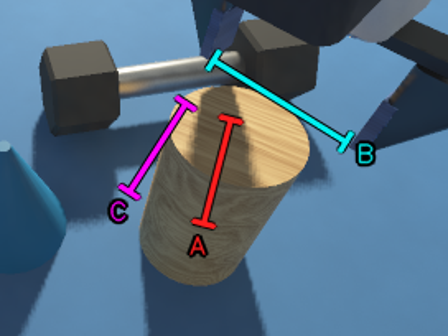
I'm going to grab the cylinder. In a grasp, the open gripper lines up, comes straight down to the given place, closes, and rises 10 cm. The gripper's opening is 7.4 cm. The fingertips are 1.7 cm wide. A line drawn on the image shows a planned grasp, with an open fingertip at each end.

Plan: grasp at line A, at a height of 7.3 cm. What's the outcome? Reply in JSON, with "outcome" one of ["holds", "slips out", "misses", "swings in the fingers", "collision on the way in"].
{"outcome": "holds"}
